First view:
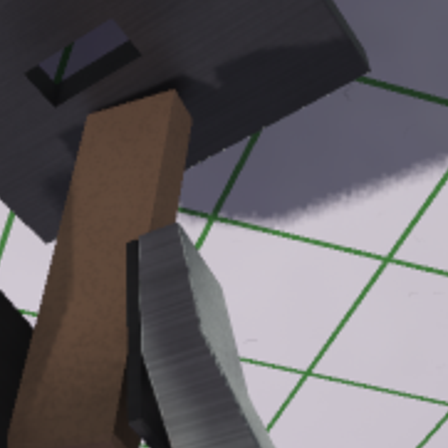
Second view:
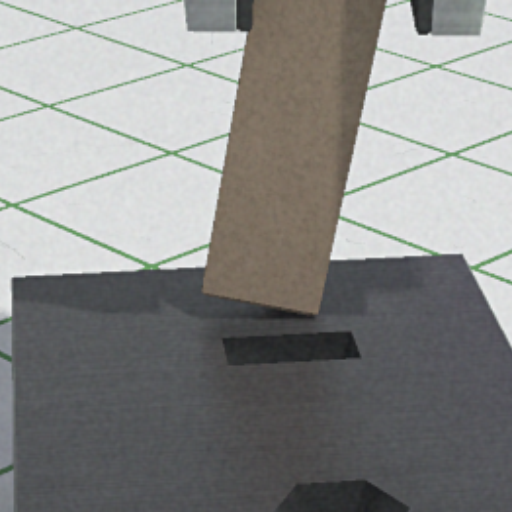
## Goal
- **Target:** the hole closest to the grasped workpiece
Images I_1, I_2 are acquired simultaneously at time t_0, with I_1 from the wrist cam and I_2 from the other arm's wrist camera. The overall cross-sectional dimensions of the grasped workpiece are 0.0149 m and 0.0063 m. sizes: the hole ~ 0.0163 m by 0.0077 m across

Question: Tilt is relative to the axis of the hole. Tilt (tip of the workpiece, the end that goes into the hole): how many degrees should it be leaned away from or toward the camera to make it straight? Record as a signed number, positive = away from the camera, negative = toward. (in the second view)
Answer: 2°

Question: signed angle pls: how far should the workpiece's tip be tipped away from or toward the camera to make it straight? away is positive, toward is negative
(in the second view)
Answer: +2°

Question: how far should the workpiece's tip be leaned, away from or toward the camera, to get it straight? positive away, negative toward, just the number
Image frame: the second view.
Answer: +2°

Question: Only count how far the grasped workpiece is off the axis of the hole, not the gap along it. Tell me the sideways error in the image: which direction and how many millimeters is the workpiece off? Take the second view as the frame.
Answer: Left, 3.9 mm

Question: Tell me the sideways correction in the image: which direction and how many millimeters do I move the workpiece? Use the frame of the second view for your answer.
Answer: Right, 3.9 mm

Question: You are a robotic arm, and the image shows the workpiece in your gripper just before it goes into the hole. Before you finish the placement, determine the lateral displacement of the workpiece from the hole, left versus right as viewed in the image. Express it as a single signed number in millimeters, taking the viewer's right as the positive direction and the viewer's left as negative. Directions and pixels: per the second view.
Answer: -3.9 mm

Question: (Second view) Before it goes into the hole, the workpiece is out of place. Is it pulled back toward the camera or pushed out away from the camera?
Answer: Pushed out

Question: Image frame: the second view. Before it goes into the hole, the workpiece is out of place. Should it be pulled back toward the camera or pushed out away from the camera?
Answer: Pulled back

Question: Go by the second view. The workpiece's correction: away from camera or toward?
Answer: Toward the camera.

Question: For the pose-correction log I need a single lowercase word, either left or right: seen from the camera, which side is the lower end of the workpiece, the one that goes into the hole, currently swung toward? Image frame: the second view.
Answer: left

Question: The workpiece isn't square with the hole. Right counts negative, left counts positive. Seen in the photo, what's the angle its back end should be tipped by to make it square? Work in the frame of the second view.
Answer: 11°

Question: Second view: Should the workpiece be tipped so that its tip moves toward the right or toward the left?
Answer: Its tip should move toward the right.

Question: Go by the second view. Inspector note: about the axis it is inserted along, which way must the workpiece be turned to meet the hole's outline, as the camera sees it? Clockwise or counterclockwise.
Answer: counterclockwise

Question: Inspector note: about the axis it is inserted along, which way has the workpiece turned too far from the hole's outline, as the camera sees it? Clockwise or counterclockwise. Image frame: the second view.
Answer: clockwise

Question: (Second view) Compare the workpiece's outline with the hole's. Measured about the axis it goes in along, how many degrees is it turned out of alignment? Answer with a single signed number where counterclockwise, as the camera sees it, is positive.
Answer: -8 degrees
